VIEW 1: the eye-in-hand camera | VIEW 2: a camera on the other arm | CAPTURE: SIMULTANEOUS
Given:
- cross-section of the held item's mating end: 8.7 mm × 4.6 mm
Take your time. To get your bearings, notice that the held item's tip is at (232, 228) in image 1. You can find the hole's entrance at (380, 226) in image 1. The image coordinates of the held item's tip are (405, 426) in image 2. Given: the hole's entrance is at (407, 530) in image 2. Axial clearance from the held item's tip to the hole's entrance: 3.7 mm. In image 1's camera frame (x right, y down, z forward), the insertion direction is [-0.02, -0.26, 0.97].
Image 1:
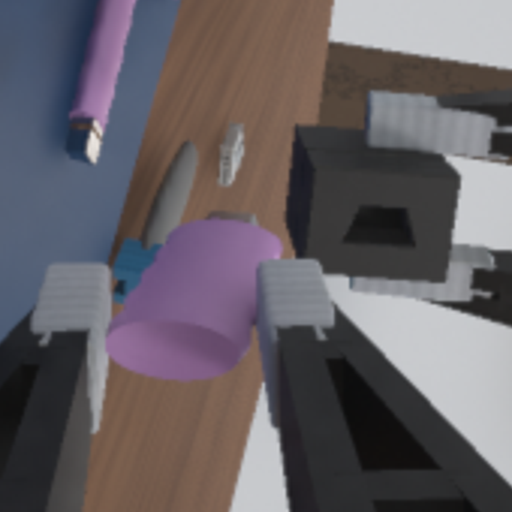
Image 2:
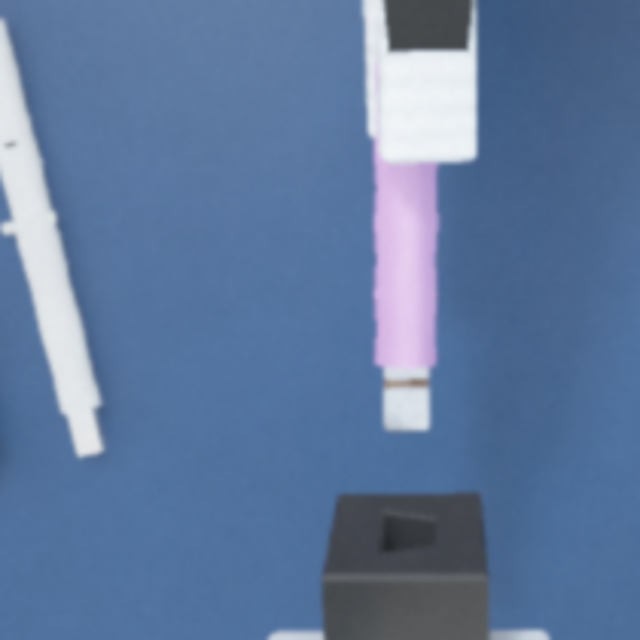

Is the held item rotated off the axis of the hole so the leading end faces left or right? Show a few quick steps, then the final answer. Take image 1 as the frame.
Leading end at (232, 228)
30 mm back along its center line: (189, 313)
If it were straight, that would be at (247, 323)
The difference has a component of 51.1 px left
At about 9.72 px/mm, that's 51.1 / 9.72 = 5.3 mm
Its back end leans asin(5.3 / 30) = 10° that way, so its leading end points right
Final answer: right
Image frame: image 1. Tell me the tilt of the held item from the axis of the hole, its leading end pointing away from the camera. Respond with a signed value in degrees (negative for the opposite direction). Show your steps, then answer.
Leading end at (232, 228)
30 mm back along its center line: (189, 313)
If it were straight, that would be at (247, 323)
The difference has a component of 25.7 px toward the camera
At about 9.11 px/mm, that's 25.7 / 9.11 = 2.8 mm
Its back end leans asin(2.8 / 30) = 5° that way, so its leading end points away from the camera
Final answer: +5
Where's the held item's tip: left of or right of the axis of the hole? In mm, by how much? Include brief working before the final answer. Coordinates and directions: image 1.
Leading end at (232, 228), hole at (380, 226)
Gap along the axis ≈ 3.7 mm
Pushed straight in, it lands at (230, 219)
Its miss has a component of 139.2 px left
Scale that way ≈ 7.68 px/mm
Offset = 139.2 / 7.68 = 18.1 mm
Final answer: left, 18.1 mm
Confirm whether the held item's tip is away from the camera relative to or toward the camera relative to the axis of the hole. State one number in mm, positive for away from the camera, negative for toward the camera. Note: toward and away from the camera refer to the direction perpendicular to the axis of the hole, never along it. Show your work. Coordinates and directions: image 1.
Image 1: leading end at (232, 228), hole at (380, 226)
Image 2: leading end at (405, 426), hole at (407, 530)
Let g be the gap along the axis, d the offset away from image 1's camera, and s the offset to the right in image 1
s ≈ -18.1 mm
In image 1 it looks -8.5 mm out along the axis: 0.36 g + 0.92 d + 0.15 s = -8.5
In image 2 it looks 11.5 mm out along the axis: 0.91 g - 0.16 d - 0.38 s = 11.5
Solving: g = 3.7 mm, d = -7.7 mm
Final answer: -7.7
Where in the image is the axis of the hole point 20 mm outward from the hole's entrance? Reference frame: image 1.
(411, 282)
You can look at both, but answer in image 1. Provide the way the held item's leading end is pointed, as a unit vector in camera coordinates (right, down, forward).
[0.18, -0.23, 0.96]
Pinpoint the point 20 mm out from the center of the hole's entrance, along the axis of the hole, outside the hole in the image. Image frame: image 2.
(404, 325)
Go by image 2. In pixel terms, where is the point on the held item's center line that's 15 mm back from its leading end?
(405, 286)
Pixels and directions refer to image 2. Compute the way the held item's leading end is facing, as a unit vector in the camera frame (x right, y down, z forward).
[0.00, 0.97, 0.24]
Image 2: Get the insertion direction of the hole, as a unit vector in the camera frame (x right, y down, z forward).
[0.01, 0.90, 0.43]
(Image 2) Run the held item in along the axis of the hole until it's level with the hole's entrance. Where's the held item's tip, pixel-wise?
(405, 457)
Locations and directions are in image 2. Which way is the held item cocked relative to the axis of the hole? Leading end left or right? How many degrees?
left, 1 degree
